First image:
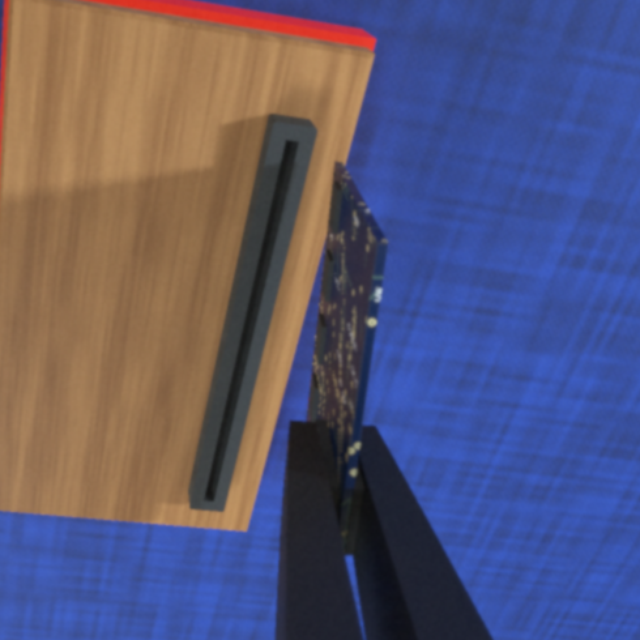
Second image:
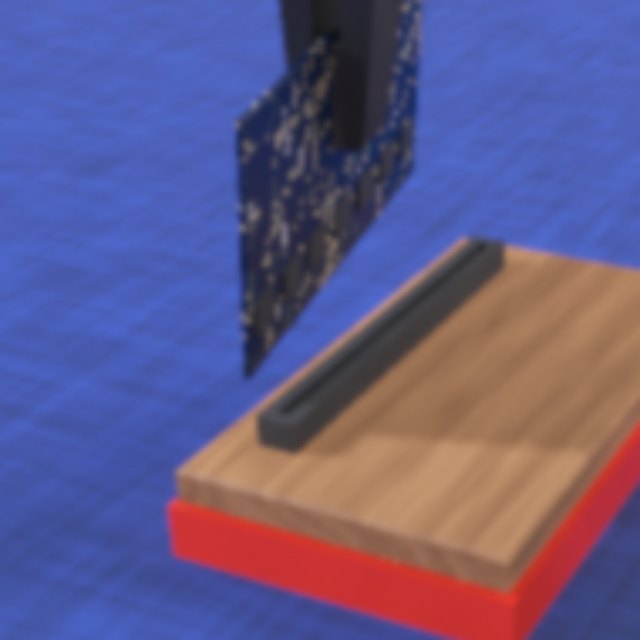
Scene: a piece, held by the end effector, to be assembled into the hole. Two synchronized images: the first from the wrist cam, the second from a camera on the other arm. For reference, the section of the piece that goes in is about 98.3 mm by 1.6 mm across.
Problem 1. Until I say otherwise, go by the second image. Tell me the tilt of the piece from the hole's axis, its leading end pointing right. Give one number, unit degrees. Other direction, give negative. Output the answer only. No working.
-4
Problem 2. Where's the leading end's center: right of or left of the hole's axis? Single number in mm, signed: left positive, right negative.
+12.9
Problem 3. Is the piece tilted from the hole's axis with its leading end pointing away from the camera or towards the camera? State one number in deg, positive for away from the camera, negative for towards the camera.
+9
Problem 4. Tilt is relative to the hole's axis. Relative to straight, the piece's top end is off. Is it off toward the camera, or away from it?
toward
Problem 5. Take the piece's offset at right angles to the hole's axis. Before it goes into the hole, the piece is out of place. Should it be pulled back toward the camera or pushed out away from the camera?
Pulled back
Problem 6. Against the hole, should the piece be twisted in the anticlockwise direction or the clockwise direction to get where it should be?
clockwise
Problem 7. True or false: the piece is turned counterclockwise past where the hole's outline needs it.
True
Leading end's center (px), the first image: (314, 374)
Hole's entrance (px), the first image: (245, 343)
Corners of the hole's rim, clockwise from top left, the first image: (284, 146), (297, 148), (214, 497), (204, 496)
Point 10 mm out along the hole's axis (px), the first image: (250, 365)
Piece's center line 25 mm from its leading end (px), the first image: (324, 427)
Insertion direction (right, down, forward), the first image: [-0.06, -0.51, 0.86]
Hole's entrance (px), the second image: (394, 319)
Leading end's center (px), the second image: (337, 265)
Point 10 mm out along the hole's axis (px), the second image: (393, 280)
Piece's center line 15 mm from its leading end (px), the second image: (338, 209)
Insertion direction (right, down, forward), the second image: [0.01, 0.85, 0.53]
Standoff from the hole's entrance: 11.0 mm
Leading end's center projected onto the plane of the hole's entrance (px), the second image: (339, 307)
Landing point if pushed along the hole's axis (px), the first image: (305, 350)
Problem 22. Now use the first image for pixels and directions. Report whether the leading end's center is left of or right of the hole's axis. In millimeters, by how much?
13.3 mm right
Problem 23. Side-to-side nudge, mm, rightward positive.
-13.3 mm
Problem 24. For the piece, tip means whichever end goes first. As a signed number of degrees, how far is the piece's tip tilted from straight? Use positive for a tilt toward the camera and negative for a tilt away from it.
-9°
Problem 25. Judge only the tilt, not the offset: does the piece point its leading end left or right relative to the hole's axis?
Right
